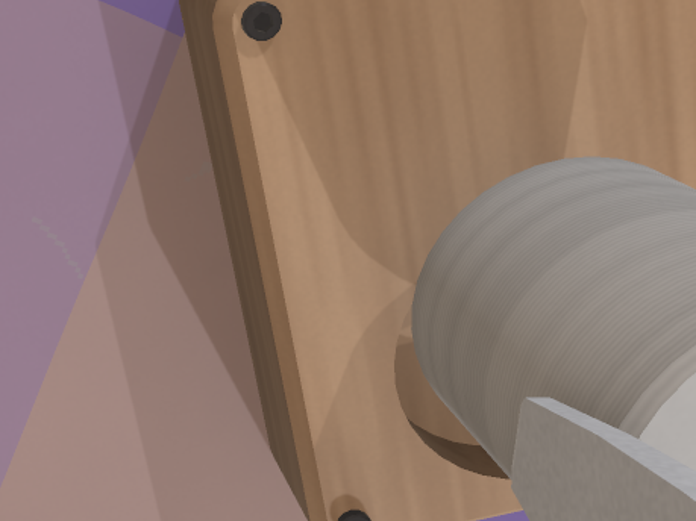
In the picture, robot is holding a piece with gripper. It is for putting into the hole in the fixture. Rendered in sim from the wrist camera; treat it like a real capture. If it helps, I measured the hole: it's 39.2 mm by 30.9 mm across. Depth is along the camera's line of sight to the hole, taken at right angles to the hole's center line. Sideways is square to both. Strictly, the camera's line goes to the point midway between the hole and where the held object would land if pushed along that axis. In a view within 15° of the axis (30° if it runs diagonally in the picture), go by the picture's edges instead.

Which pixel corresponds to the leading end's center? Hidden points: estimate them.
(562, 301)

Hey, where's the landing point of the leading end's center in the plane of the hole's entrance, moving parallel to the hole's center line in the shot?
(530, 277)

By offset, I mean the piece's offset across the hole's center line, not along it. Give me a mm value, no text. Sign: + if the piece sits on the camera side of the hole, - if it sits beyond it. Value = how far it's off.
9

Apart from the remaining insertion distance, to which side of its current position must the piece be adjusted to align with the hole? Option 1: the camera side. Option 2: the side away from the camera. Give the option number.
2

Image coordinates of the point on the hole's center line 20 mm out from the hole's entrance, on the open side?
(625, 428)

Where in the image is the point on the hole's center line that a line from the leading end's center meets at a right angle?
(570, 380)

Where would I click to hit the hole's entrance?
(539, 353)

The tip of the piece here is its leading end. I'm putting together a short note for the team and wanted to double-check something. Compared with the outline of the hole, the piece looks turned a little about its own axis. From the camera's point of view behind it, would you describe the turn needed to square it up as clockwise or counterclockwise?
Counterclockwise

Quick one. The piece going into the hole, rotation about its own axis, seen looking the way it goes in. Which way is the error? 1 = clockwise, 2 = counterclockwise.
1

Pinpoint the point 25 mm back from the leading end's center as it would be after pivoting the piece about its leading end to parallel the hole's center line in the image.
(688, 397)

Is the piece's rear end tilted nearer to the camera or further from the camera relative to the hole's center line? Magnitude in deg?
0°

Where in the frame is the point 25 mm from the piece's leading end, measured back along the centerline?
(687, 395)
